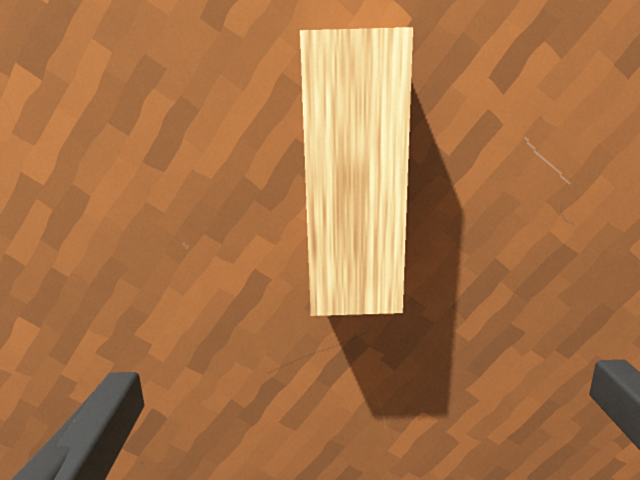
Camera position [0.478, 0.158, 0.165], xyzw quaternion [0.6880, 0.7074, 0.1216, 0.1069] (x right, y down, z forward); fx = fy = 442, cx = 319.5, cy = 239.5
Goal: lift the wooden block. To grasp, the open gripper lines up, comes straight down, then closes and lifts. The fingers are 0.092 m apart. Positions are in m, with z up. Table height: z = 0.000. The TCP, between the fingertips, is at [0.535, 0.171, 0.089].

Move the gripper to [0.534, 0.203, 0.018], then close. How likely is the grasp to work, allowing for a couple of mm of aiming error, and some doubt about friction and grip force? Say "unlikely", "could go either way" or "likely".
could go either way
